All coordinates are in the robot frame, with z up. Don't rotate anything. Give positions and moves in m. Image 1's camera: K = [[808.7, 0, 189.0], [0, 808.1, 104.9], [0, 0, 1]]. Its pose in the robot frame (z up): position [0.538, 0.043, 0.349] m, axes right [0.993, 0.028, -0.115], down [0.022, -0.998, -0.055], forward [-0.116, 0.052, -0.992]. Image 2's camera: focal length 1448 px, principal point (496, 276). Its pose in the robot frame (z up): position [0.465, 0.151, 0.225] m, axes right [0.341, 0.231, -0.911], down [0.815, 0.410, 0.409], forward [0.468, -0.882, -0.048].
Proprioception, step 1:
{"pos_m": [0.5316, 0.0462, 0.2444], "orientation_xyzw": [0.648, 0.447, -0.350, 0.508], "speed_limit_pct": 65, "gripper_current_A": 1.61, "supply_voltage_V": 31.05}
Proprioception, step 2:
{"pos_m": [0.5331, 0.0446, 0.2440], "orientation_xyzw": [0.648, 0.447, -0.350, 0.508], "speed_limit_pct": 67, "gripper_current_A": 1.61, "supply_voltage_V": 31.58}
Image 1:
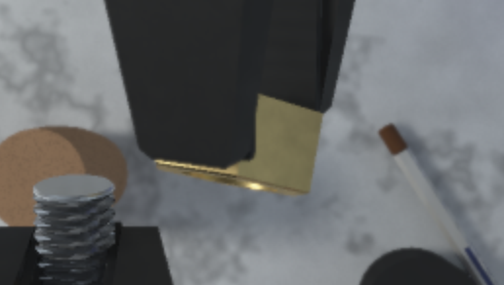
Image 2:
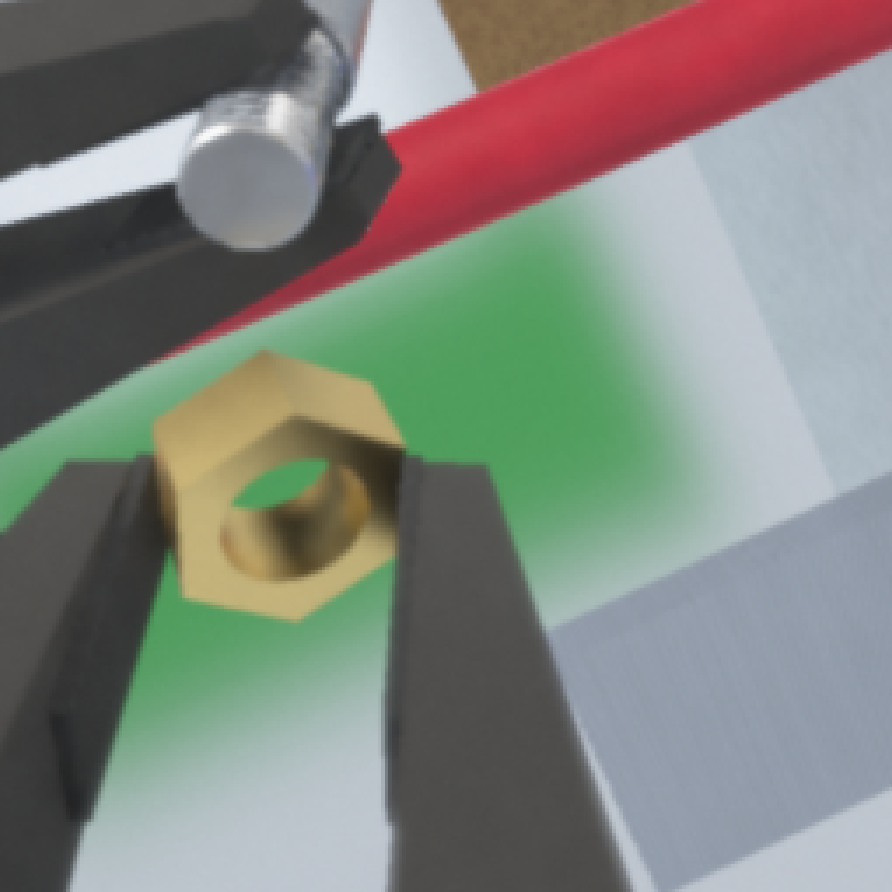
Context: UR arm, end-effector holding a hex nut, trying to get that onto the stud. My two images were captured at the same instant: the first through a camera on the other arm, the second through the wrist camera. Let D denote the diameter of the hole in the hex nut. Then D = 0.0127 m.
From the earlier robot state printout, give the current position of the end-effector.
[0.5331, 0.0446, 0.2440]
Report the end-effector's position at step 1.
[0.5316, 0.0462, 0.2444]
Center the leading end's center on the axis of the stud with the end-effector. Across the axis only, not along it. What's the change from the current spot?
[-0.0227, 0.0019, -0.0079]
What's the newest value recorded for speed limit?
67%
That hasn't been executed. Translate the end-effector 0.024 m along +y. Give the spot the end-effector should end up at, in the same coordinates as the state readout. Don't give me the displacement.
[0.5331, 0.0686, 0.2440]
